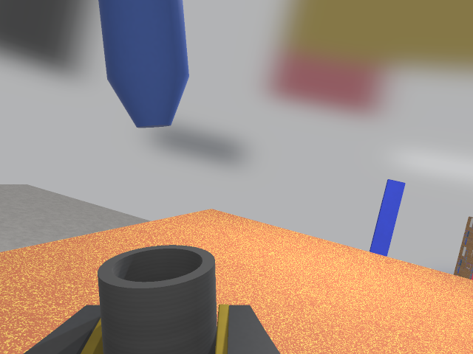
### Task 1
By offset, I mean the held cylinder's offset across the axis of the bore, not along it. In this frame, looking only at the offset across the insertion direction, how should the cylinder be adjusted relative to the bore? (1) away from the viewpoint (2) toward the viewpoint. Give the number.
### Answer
2

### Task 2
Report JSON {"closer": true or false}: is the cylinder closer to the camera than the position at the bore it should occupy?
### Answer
{"closer": false}

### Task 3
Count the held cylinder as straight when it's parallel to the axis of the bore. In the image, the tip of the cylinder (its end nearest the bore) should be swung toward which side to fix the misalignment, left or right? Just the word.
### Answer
left
